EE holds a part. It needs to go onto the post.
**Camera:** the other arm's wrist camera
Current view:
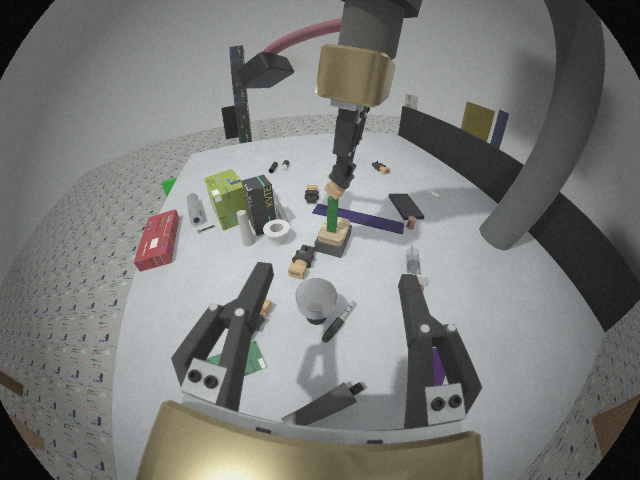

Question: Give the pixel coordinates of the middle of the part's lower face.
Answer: (333, 193)
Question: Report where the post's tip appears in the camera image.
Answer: (333, 197)
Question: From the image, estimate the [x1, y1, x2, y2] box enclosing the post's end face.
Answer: [327, 195, 338, 199]
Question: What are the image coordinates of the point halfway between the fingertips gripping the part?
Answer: (342, 175)
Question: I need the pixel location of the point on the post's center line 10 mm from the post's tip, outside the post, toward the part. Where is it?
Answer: (333, 190)
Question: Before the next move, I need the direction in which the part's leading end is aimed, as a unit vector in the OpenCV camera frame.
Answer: [-0.28, 0.51, 0.81]
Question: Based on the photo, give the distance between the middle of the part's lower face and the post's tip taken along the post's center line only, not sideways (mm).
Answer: 5.4
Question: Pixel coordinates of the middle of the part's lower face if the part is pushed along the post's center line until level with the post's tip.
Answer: (332, 196)
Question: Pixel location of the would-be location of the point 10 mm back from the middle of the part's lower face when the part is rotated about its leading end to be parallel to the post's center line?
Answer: (333, 185)
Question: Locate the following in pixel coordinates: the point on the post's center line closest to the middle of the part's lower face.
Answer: (333, 193)
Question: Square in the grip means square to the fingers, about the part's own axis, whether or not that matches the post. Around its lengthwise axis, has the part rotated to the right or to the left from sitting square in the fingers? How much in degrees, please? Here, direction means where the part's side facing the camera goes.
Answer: Unclear from this view: somewhere between 28 degrees left and 1 degree left. I'd look again from closer, or from another side.
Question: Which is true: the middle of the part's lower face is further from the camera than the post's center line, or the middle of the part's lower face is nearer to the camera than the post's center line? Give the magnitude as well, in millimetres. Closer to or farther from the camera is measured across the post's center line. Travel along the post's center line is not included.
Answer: Hard to tell from this view: probably between 2.0 mm nearer and 8.0 mm further. A closer look or another angle would help.
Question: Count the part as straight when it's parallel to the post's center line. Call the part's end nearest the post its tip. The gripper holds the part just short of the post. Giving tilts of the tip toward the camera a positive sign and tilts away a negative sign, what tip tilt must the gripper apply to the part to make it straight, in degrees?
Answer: +14°
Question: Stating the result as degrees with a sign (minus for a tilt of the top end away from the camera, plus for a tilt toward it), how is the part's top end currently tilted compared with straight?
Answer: +14°
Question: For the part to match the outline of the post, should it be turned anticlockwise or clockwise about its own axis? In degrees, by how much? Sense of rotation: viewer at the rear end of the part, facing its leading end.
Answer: Unclear from this view: probably between 11 degrees anticlockwise and 39 degrees anticlockwise. I'd look again from closer, or from another side.
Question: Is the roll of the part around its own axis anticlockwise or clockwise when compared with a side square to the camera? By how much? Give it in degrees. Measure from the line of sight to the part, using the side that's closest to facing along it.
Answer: Can't tell exactly from this view: probably between 28 degrees clockwise and 0 degrees. A closer look or another angle would help.
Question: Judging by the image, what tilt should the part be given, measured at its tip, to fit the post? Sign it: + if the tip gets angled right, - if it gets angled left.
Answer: 17°
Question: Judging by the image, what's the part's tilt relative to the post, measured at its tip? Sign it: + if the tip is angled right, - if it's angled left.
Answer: -17°
